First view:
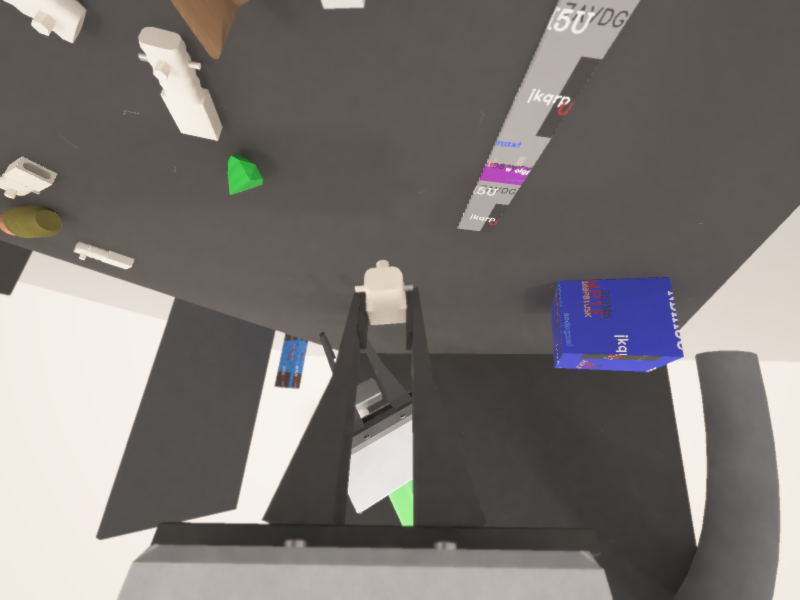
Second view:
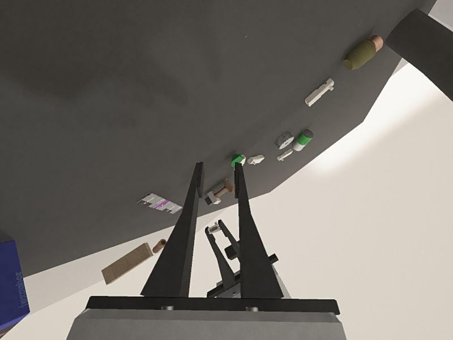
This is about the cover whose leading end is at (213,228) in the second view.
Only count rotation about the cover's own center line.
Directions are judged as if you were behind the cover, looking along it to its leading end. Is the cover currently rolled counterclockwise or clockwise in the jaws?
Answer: Counterclockwise
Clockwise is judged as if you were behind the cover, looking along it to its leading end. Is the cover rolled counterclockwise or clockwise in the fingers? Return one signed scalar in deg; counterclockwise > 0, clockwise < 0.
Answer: 5
